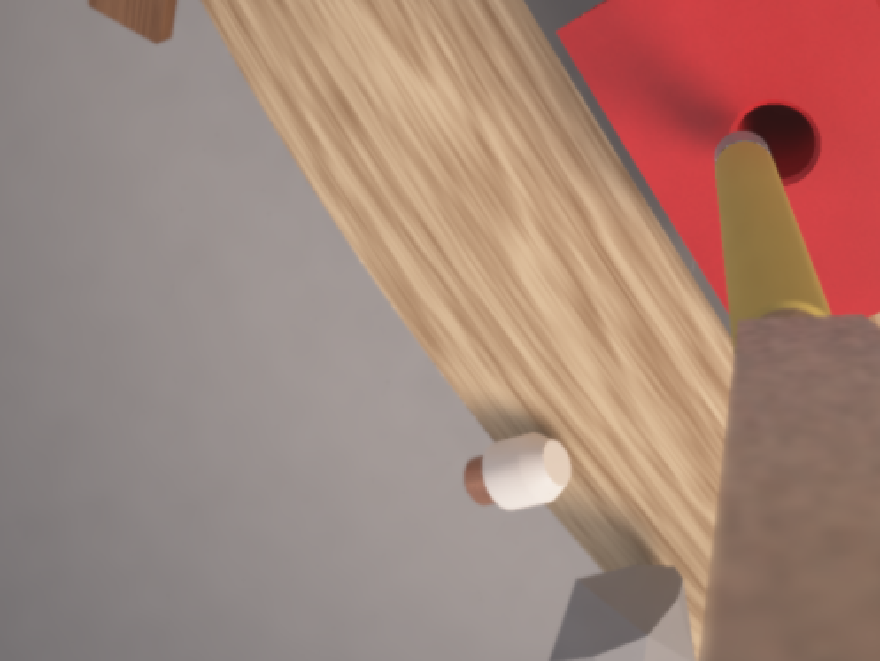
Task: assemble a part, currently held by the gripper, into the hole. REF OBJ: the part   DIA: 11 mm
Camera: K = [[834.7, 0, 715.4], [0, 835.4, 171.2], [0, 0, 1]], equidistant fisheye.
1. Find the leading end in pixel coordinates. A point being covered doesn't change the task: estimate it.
(741, 157)
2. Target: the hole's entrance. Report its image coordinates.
(774, 144)
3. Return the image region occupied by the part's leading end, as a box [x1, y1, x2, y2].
[719, 135, 764, 179]
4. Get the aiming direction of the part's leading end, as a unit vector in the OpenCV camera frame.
[-0.03, -0.26, 0.97]
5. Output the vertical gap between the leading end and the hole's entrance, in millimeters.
7.5
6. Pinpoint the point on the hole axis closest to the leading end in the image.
(771, 156)
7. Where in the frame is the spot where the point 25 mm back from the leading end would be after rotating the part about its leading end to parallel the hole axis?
(723, 209)
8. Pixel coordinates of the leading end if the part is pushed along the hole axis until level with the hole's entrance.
(746, 144)
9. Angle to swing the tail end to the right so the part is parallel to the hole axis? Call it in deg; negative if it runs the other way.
-8
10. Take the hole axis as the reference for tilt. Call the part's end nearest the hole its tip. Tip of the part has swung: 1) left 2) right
1
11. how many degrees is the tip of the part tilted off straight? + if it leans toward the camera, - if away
-9°
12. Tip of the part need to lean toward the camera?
Yes
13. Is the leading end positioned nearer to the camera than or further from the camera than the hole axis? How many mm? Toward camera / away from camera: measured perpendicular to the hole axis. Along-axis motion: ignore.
1.9 mm further
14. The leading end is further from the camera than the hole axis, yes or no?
yes
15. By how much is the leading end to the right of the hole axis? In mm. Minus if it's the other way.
-5.5
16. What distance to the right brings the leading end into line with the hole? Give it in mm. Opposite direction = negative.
5.5
